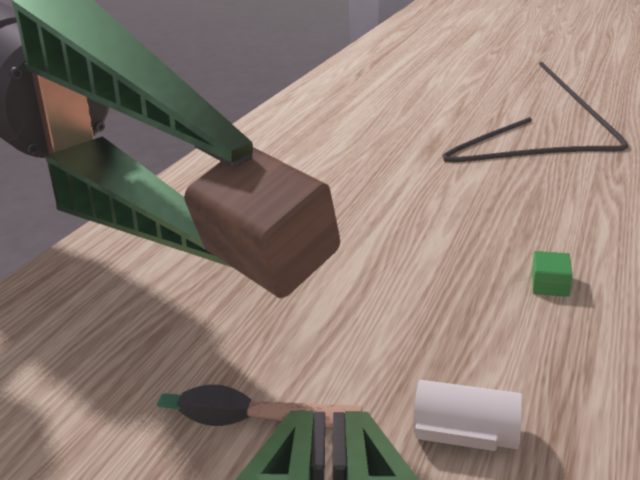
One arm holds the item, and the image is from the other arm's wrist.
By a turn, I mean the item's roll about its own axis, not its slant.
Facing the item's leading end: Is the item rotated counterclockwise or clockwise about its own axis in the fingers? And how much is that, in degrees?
Counterclockwise, 16 degrees
